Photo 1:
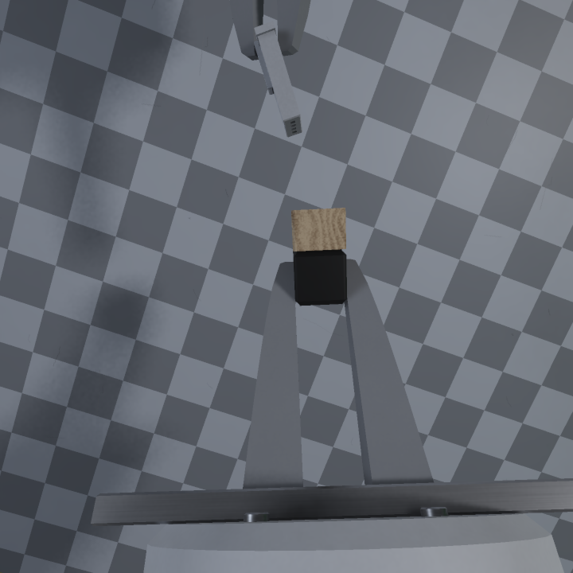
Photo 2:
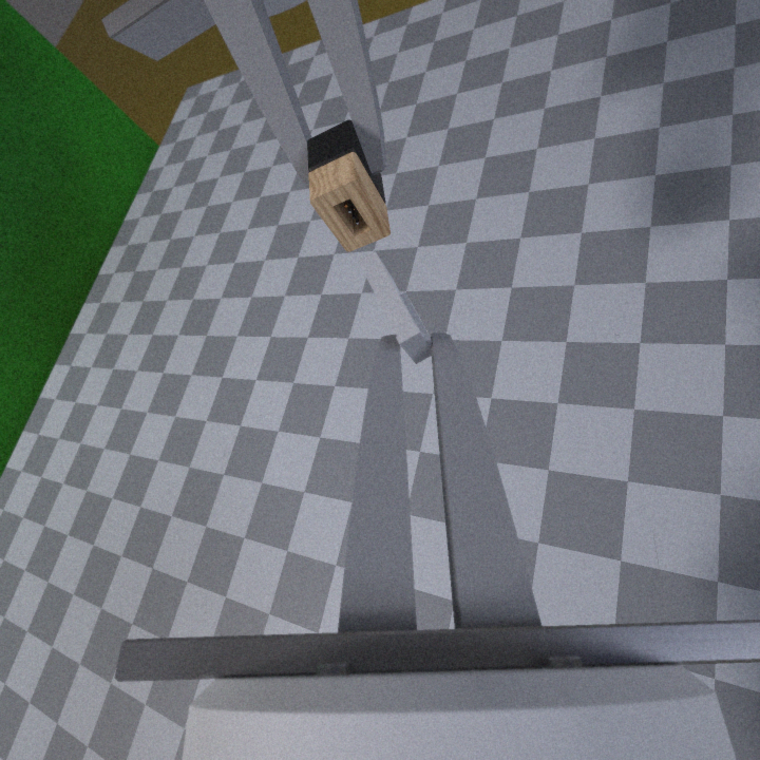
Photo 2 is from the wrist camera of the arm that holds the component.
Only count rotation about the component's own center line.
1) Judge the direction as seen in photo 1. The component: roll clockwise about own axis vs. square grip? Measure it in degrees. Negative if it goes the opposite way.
19
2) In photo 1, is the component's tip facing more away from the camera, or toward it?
toward
